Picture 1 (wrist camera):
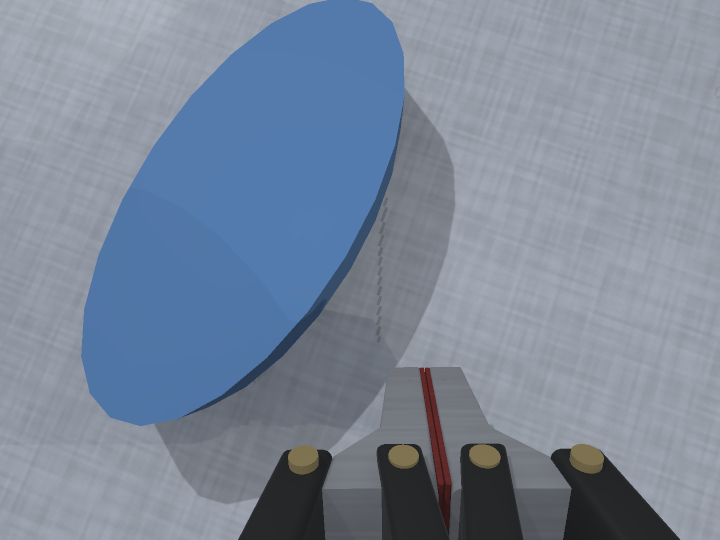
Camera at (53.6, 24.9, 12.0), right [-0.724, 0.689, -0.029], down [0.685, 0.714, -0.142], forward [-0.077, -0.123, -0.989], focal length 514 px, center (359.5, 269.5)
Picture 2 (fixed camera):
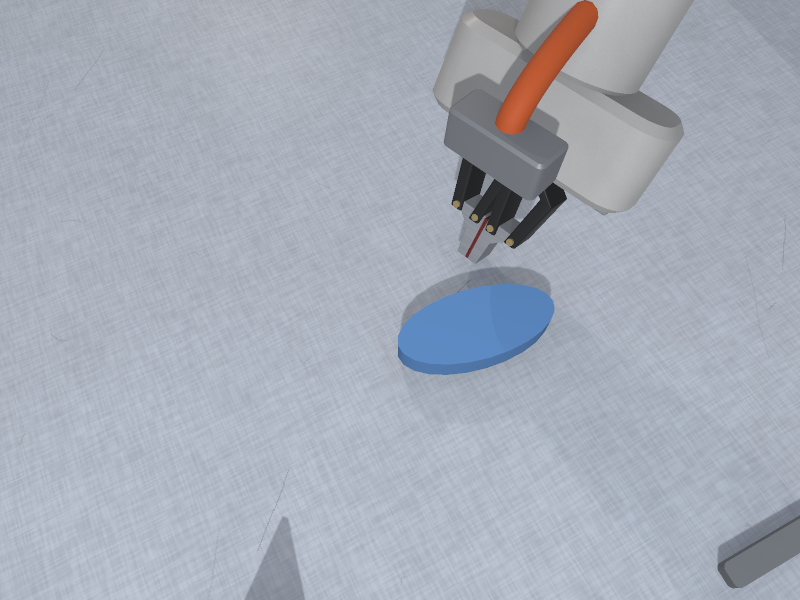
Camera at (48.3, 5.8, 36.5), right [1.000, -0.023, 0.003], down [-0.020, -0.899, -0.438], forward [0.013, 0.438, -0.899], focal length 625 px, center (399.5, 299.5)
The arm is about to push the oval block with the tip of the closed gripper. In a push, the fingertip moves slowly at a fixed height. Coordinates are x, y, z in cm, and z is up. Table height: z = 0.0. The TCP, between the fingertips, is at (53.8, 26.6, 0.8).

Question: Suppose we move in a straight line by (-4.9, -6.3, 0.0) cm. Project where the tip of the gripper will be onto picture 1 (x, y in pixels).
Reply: (382, 58)

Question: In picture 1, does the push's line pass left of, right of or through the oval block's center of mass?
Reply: Right of it

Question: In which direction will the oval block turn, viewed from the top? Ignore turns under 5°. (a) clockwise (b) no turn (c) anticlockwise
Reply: c

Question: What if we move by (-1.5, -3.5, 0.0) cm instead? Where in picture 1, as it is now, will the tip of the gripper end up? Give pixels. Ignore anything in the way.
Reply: (363, 241)

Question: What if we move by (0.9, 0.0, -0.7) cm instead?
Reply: (391, 432)
